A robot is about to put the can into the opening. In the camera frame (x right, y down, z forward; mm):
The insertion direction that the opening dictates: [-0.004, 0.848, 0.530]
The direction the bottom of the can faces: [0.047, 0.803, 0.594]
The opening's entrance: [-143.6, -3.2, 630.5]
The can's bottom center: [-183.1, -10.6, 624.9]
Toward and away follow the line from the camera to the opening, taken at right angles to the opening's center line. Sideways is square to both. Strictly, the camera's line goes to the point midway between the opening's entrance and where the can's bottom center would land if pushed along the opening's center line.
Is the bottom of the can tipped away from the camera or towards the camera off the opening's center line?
away
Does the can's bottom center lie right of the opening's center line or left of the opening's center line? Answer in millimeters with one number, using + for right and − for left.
-38.1
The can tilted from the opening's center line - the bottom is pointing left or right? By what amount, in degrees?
right, 4°
